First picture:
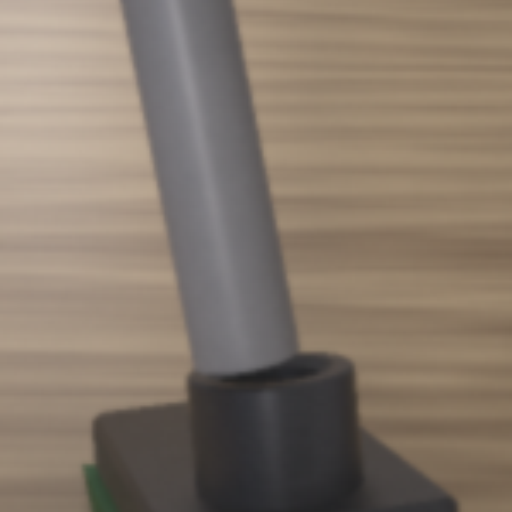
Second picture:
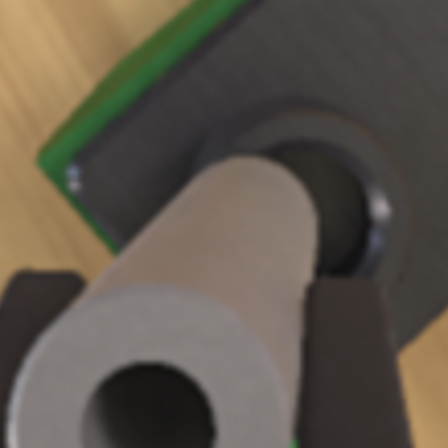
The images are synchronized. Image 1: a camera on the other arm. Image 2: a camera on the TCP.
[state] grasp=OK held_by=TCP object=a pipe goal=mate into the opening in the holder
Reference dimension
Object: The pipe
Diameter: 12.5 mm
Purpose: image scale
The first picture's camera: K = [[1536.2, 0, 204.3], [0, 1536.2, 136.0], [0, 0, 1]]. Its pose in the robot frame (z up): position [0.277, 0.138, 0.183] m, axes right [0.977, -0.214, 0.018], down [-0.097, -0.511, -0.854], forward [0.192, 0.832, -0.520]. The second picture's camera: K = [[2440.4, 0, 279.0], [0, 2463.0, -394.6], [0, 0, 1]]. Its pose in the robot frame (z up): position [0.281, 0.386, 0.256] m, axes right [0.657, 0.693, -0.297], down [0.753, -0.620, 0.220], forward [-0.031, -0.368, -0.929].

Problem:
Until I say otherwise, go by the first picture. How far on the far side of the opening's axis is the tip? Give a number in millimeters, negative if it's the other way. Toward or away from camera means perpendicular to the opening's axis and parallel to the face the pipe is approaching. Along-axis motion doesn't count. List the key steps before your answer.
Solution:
Tip at (246, 356), opening at (270, 368)
Gap along the axis ≈ 2.6 mm
Pushed straight in, it lands at (248, 378)
Its miss has a component of 8.6 px towards the camera
Scale that way ≈ 1.85 px/mm
Offset = 8.6 / 1.85 = 4.6 mm
=> -4.6
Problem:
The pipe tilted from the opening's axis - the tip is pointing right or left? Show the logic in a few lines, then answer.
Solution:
Tip at (246, 356)
30 mm back along its center line: (196, 101)
If it were straight, that would be at (224, 97)
The difference has a component of 27.9 px left
At about 8.81 px/mm, that's 27.9 / 8.81 = 3.2 mm
Its tail end leans asin(3.2 / 30) = 6° that way, so its tip points right
=> Right
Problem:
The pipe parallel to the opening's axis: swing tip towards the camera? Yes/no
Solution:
Yes
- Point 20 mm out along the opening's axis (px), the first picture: (255, 200)
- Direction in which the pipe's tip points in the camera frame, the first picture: [0.19, 0.98, 0.11]
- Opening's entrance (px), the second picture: (303, 225)
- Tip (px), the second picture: (245, 230)
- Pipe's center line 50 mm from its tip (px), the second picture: (217, 290)
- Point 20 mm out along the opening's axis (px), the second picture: (323, 262)
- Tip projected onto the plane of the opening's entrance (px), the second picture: (244, 226)
